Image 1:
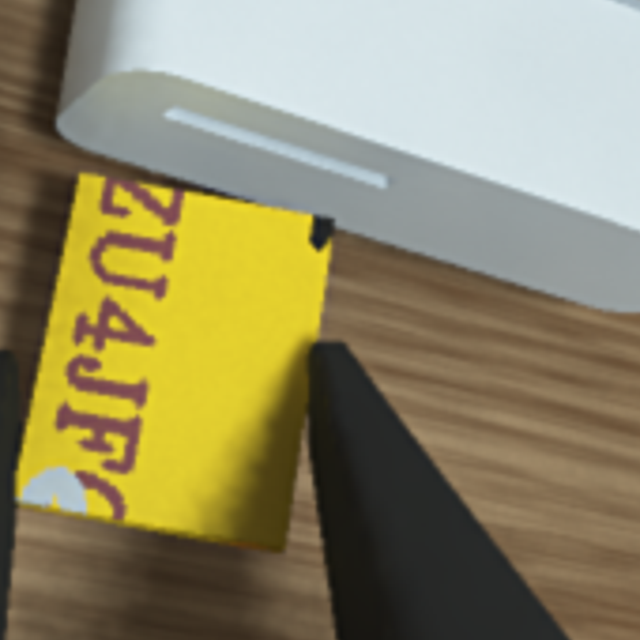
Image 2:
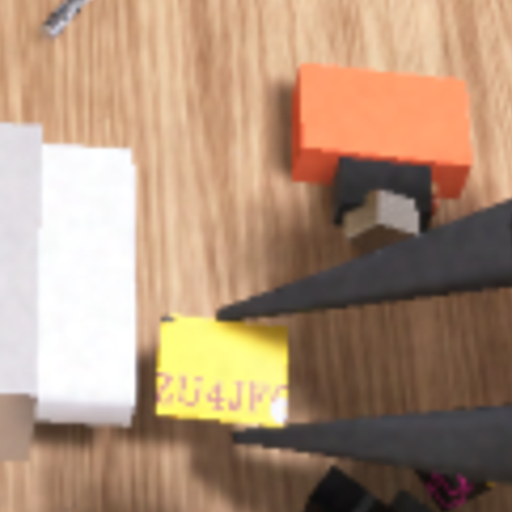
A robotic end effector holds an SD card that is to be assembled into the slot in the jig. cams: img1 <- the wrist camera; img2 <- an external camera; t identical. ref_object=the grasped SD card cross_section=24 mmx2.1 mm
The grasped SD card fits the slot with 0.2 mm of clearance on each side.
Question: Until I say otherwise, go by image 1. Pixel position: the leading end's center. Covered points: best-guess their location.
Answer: [206, 199]
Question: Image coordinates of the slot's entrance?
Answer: [283, 148]
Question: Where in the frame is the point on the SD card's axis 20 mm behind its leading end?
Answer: [171, 398]
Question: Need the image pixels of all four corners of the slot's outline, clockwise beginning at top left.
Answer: [163, 115], [175, 106], [399, 180], [385, 188]
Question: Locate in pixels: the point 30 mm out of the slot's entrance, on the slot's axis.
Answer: [247, 451]
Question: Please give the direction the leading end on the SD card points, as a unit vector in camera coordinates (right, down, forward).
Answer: [0.17, -0.91, 0.38]
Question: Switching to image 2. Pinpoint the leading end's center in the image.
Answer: [158, 364]
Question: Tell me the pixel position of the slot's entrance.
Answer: [132, 335]
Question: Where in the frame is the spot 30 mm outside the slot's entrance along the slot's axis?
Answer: [249, 342]
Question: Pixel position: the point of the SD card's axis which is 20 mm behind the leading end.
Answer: [238, 371]
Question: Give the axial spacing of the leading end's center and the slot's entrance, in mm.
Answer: 7
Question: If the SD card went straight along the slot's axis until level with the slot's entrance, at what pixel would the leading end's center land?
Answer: [131, 362]
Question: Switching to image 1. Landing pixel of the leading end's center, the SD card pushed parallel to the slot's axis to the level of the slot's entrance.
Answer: [215, 133]
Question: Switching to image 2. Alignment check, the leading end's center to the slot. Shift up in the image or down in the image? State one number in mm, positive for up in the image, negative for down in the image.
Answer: 7
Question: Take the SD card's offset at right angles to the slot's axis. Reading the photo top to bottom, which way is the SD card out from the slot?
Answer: Toward the bottom
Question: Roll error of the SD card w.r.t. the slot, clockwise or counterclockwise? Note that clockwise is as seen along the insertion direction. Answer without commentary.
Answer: Counterclockwise
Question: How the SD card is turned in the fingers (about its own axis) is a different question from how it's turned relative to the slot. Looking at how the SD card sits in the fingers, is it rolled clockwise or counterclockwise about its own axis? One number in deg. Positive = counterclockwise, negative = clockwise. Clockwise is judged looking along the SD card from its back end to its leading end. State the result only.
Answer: -4
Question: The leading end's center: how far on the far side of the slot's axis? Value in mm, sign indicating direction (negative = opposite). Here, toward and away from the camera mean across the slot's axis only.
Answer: -2
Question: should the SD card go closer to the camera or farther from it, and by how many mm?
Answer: farther from the camera, 2 mm
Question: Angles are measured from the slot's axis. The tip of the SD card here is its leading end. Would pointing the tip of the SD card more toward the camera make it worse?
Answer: No
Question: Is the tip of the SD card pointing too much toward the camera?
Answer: No
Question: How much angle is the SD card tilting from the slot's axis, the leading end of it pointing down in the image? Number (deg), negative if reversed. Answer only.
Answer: -2
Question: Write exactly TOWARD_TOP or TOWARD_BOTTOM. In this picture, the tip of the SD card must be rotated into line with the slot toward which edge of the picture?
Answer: TOWARD_BOTTOM
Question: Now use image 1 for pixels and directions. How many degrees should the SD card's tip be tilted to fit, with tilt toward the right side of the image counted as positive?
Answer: -2°
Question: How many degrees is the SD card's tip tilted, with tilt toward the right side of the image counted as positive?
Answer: 2°
